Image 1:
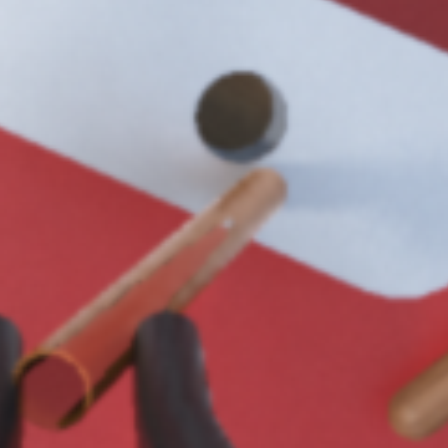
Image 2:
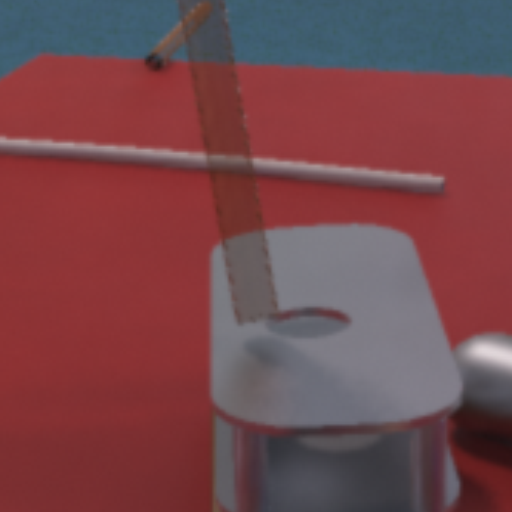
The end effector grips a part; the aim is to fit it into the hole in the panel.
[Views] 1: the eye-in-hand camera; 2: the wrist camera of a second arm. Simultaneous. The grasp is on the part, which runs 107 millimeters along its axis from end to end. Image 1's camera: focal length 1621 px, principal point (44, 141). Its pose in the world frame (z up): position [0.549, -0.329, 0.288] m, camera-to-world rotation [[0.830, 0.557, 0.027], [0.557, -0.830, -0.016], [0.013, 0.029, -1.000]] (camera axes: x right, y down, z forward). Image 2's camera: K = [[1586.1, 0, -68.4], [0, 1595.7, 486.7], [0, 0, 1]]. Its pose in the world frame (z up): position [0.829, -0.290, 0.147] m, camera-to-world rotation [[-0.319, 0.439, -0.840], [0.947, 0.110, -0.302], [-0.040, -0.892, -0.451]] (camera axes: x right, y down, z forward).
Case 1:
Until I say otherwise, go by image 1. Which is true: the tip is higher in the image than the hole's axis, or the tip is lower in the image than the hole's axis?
lower

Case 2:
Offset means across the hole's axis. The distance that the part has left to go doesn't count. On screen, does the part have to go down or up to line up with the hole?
Up

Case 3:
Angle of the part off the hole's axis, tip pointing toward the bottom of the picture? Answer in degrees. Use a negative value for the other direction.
-1.7

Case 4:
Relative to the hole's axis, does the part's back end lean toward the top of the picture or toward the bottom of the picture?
down

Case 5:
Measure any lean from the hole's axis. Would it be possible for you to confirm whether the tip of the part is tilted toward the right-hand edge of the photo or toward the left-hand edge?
It is tilted toward the right-hand edge.

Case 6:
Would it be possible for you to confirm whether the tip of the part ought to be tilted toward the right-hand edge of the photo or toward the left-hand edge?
It ought to be tilted toward the left-hand edge.
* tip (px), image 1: (264, 190)
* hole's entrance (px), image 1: (241, 117)
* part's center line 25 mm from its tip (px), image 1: (232, 220)
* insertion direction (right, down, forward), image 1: [0.02, -0.10, 0.99]
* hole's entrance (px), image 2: (308, 322)
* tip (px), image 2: (257, 318)
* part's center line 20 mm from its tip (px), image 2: (235, 194)
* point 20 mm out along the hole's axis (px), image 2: (306, 204)
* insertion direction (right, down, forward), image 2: [0.12, 0.89, 0.44]
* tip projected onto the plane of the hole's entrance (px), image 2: (258, 341)
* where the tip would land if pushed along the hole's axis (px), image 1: (261, 187)
